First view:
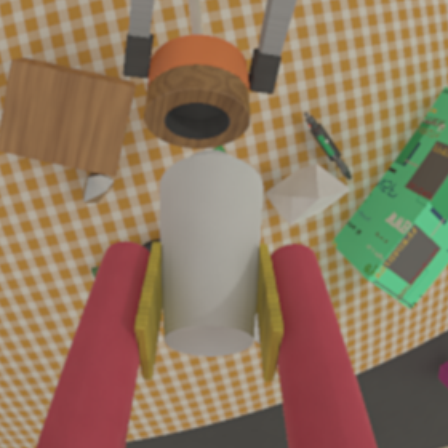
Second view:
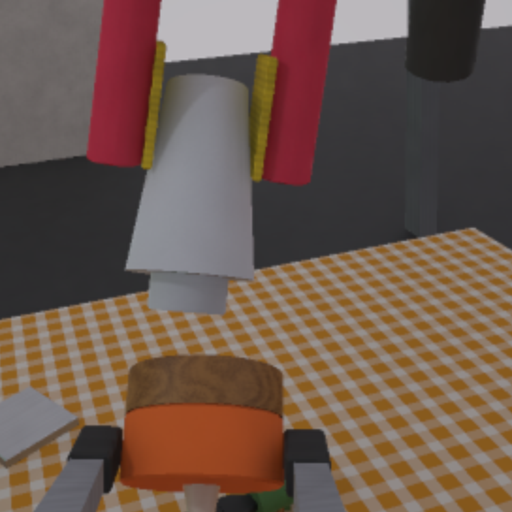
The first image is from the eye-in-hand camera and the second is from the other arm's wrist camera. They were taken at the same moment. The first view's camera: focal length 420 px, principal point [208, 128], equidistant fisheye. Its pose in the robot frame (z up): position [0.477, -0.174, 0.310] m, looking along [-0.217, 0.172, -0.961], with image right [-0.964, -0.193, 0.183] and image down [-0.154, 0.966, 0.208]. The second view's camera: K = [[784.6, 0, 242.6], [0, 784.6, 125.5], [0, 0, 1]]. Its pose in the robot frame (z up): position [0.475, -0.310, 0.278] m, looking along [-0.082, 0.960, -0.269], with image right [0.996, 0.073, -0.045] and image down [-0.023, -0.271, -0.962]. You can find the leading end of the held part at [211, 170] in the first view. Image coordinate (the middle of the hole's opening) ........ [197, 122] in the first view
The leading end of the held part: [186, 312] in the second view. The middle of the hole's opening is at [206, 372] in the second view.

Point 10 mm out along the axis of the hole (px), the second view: [207, 330]
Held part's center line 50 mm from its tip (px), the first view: [209, 313]
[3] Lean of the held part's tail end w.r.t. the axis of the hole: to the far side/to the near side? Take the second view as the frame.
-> Near side
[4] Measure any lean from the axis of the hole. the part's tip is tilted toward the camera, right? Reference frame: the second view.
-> no
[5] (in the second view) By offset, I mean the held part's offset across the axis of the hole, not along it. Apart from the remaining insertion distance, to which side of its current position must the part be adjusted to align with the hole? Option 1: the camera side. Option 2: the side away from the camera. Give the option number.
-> 1
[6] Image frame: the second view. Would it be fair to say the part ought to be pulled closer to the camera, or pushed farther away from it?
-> pulled
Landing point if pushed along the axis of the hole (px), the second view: [183, 376]
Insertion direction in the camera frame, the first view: [0.01, -0.84, 0.55]
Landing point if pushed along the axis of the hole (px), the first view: [211, 130]
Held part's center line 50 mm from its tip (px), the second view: [204, 116]
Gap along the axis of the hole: 15 mm
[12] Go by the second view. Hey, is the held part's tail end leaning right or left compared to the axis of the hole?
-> Right
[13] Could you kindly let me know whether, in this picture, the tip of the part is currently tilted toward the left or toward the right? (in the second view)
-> The tip is tilted toward the left.
